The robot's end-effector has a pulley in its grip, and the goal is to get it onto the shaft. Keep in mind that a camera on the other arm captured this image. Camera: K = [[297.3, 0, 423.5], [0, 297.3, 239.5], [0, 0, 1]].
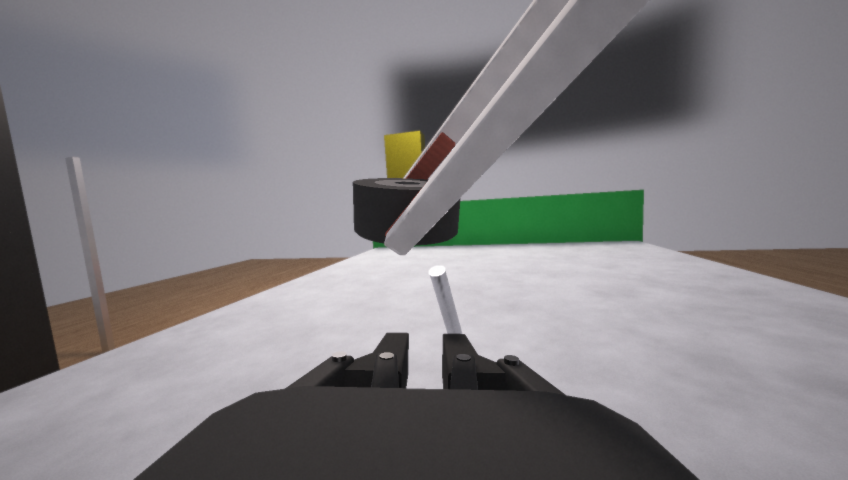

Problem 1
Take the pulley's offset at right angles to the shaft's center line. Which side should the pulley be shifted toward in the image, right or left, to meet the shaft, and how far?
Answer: Right, 7 mm
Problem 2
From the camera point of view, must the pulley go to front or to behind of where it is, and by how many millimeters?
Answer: To behind, 12 mm
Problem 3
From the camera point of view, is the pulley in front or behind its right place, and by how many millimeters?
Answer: In front, 12 mm
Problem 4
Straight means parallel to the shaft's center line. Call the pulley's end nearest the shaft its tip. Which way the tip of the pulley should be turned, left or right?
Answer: It should be turned to the right.
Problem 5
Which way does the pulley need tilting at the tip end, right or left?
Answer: Right
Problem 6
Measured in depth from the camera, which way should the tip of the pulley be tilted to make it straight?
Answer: Away from the camera
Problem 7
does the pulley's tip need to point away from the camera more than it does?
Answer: yes
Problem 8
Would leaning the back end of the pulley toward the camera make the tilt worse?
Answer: No
